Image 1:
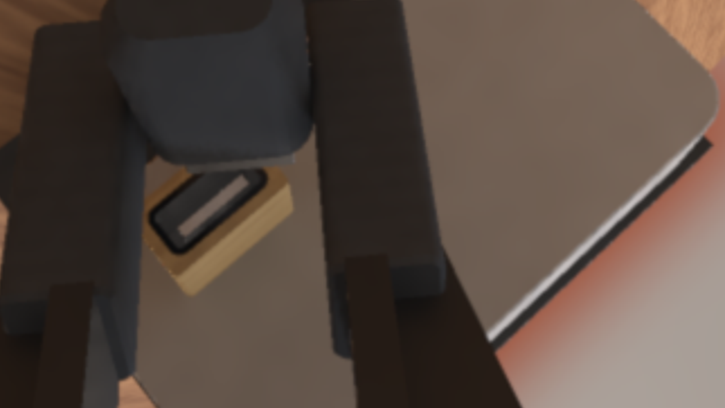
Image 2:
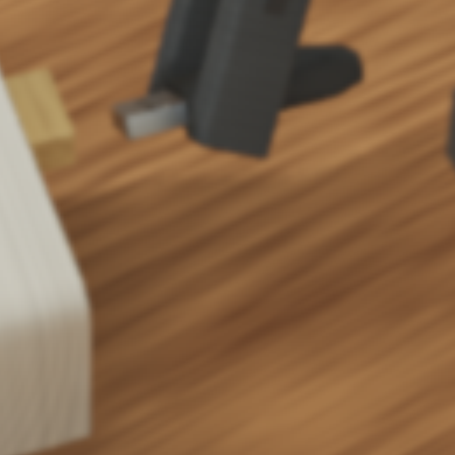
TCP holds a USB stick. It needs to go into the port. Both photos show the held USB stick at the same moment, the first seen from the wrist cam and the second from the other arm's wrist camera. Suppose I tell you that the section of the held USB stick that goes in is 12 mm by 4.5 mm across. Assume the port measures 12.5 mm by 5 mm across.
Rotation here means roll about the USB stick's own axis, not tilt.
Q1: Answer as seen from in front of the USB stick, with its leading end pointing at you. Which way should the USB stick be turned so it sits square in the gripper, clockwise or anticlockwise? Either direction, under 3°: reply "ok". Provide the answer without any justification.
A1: ok
